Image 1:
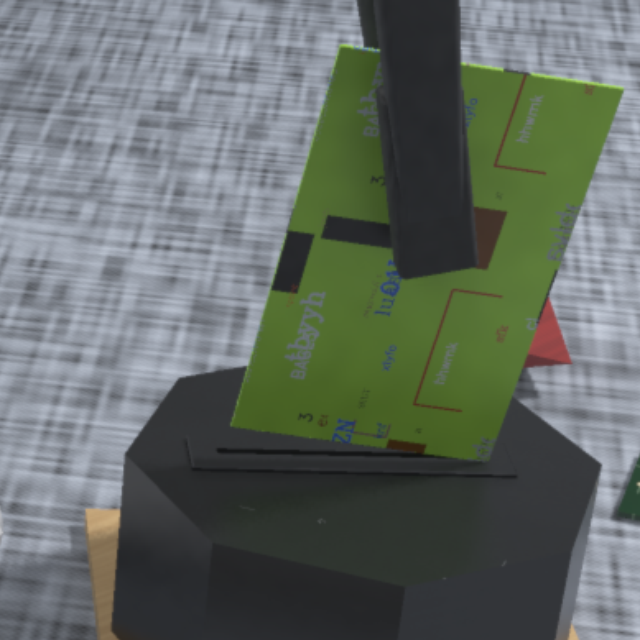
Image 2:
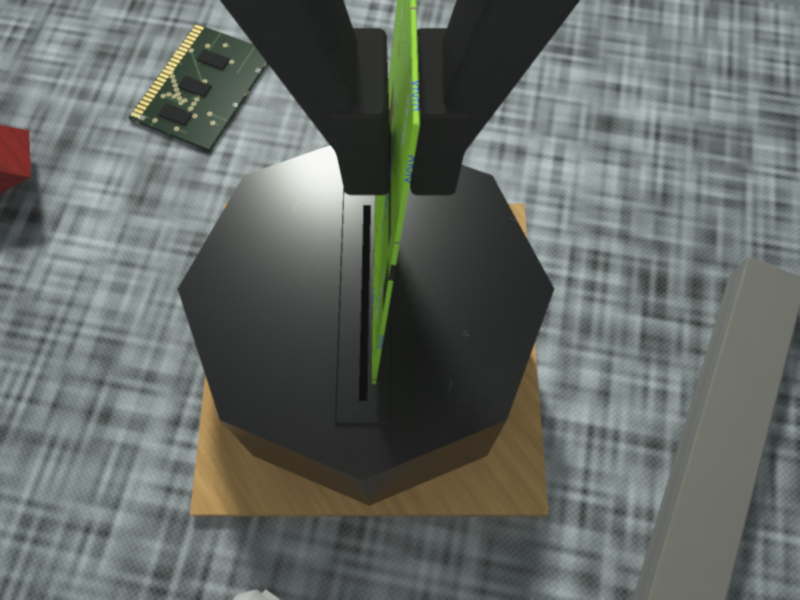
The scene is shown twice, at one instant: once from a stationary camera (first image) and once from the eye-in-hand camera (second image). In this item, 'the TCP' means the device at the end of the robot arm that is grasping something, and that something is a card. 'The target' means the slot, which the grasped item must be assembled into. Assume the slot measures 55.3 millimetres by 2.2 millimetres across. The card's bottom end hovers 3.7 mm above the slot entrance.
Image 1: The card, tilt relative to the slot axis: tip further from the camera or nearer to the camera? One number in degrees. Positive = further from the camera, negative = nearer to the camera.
4
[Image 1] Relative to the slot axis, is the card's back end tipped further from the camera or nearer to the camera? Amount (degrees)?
4° nearer
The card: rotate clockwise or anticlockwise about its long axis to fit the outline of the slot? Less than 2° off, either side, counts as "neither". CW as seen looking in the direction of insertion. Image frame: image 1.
neither
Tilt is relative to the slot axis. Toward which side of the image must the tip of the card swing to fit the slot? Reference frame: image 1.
Right
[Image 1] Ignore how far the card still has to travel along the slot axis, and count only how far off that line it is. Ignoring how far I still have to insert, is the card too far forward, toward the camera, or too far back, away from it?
It's too far forward.
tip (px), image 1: (359, 444)
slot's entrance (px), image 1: (350, 453)
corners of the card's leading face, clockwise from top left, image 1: (237, 425), (480, 459), (481, 462), (237, 428)
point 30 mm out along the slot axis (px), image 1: (367, 323)
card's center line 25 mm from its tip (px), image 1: (392, 342)
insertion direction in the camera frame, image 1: [-0.02, 0.87, 0.50]
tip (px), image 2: (374, 287)
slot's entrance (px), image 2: (365, 297)
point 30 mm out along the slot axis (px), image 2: (359, 243)
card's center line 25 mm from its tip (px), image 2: (382, 229)
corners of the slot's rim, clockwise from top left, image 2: (363, 205), (371, 205), (367, 400), (358, 400)
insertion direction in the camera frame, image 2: [0.00, 0.39, 0.92]
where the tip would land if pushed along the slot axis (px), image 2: (375, 293)
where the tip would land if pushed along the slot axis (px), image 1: (357, 460)
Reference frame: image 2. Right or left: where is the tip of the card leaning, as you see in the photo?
left
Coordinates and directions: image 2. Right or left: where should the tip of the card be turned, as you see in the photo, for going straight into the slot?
right
